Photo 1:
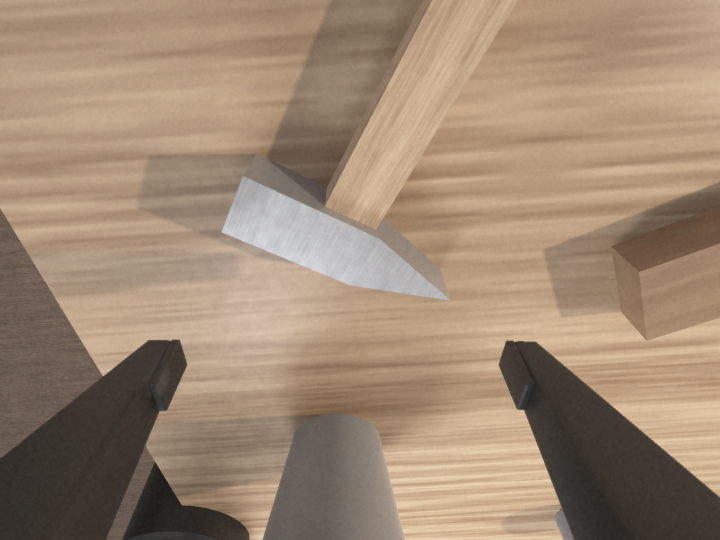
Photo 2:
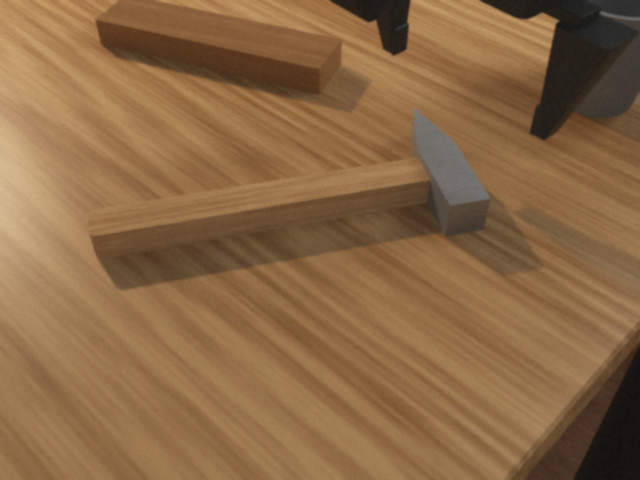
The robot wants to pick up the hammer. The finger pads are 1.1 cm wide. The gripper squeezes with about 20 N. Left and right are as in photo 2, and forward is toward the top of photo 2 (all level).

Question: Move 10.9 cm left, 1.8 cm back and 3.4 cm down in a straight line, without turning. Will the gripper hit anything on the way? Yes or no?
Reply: No
